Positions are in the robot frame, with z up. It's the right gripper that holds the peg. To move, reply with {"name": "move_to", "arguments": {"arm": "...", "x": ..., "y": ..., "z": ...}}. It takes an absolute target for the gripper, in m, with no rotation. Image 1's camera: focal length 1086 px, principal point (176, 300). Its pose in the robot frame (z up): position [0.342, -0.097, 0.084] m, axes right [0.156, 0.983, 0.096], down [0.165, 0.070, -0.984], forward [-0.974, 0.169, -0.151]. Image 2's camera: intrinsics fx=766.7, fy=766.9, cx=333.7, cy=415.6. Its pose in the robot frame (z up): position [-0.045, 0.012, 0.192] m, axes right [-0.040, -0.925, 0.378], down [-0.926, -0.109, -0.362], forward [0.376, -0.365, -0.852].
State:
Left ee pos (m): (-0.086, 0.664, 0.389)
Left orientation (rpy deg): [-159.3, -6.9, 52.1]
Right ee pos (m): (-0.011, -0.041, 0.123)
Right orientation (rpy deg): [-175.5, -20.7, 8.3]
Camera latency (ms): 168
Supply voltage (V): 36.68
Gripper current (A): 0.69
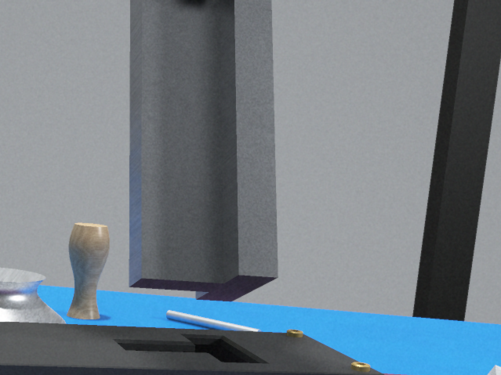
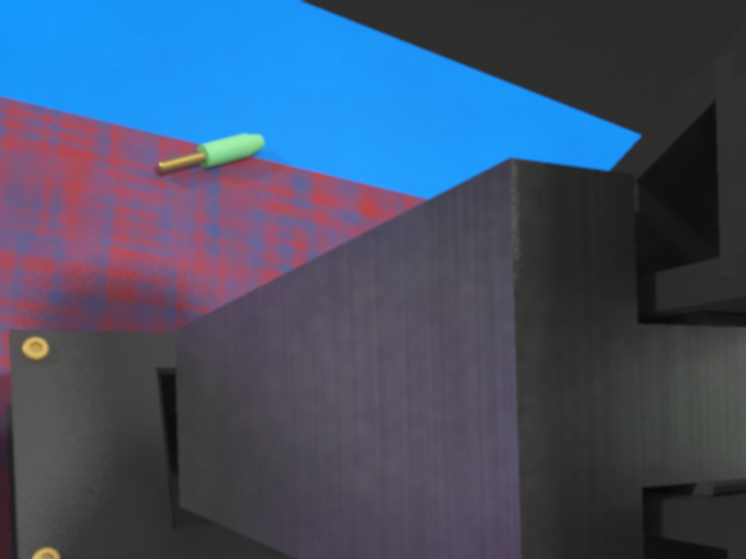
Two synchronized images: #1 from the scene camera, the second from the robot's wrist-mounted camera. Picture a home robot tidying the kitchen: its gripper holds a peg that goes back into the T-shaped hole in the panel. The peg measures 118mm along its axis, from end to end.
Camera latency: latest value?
168 ms
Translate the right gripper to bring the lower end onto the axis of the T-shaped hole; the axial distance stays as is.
{"name": "move_to", "arguments": {"arm": "right", "x": -0.011, "y": -0.043, "z": 0.123}}
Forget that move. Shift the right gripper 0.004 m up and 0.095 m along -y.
{"name": "move_to", "arguments": {"arm": "right", "x": -0.011, "y": -0.136, "z": 0.127}}
